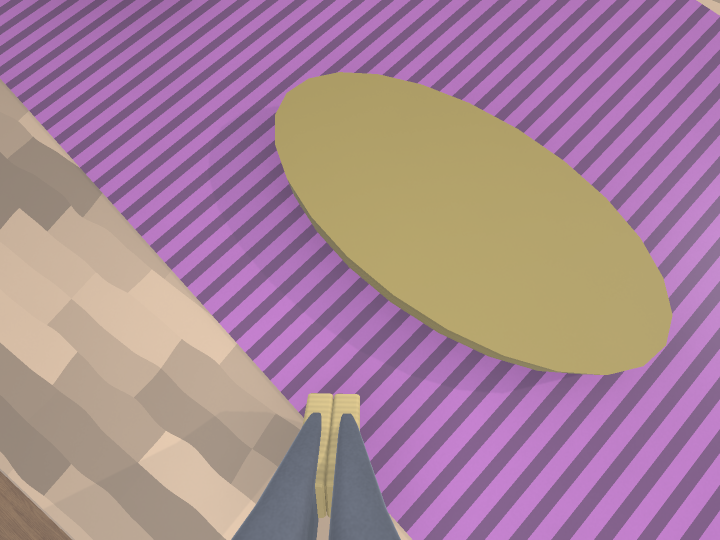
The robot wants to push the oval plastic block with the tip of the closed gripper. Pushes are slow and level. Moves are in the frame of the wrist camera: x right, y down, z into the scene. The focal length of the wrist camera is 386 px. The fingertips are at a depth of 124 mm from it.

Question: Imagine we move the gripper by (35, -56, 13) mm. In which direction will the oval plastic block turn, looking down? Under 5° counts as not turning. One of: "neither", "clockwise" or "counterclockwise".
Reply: neither

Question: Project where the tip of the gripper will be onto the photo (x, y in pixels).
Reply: (435, 238)

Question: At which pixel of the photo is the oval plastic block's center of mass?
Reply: (454, 215)
